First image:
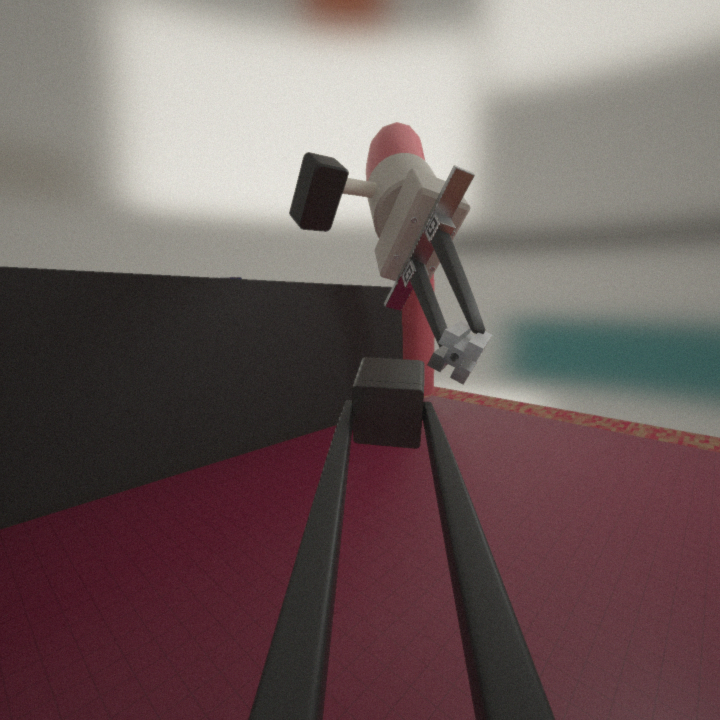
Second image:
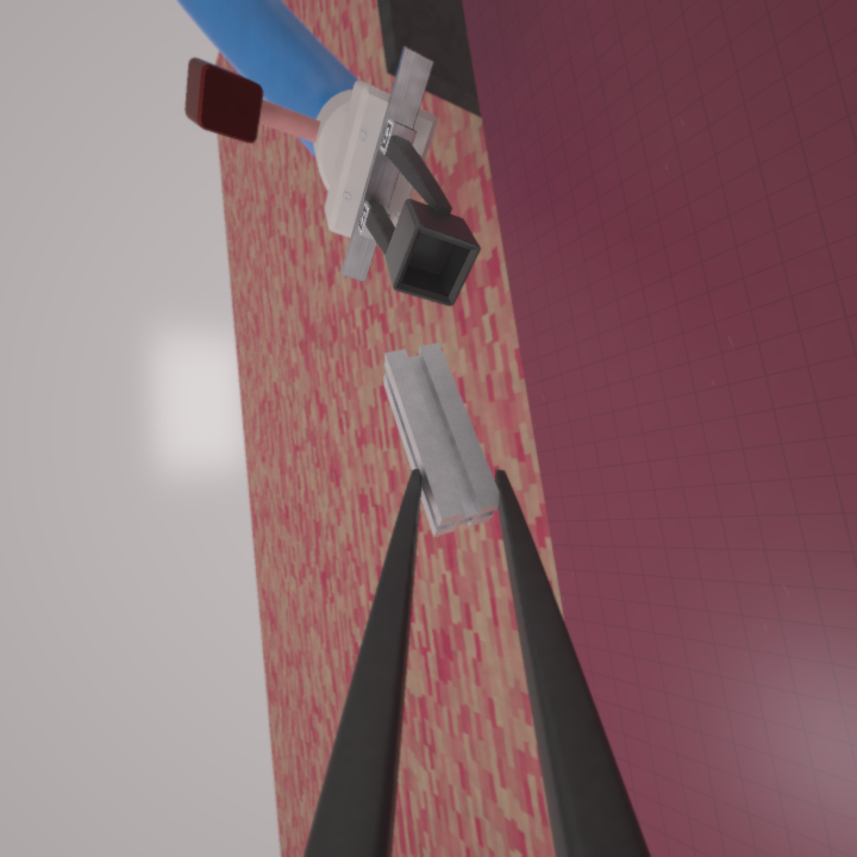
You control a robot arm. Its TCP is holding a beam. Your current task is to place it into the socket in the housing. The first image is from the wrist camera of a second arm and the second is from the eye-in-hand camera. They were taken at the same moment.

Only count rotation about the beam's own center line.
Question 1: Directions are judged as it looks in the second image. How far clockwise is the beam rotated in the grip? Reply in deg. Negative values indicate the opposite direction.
8.2

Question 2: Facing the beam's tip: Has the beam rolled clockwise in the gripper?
No
